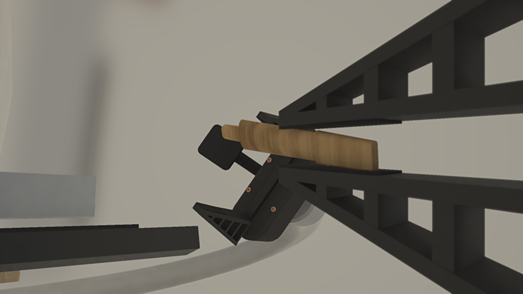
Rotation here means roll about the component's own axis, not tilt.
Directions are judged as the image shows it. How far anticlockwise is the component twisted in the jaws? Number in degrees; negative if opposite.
14
